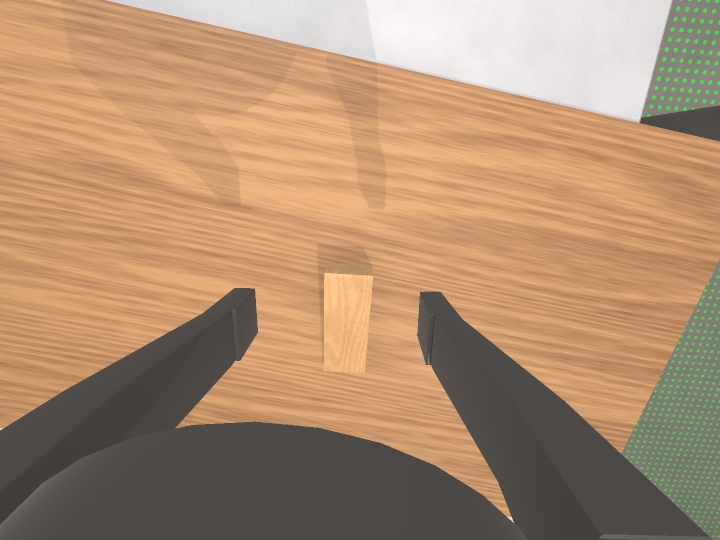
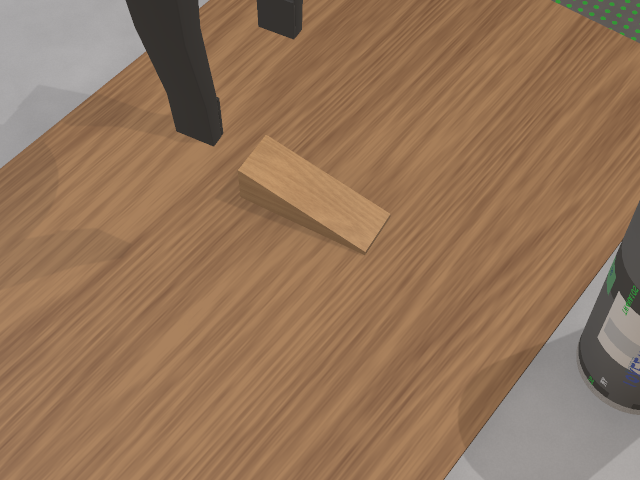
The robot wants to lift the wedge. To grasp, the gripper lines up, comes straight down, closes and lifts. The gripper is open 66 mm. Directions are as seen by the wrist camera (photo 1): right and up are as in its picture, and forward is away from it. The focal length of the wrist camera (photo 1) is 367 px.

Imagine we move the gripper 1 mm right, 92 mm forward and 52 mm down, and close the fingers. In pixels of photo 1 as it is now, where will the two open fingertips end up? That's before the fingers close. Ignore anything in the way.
(297, 374) and (397, 377)

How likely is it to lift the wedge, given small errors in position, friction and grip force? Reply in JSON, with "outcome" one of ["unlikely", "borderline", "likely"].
{"outcome": "borderline"}

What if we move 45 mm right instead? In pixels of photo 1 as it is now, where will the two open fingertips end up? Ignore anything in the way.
(365, 310) and (527, 313)

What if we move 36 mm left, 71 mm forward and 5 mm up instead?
(229, 289) and (338, 291)
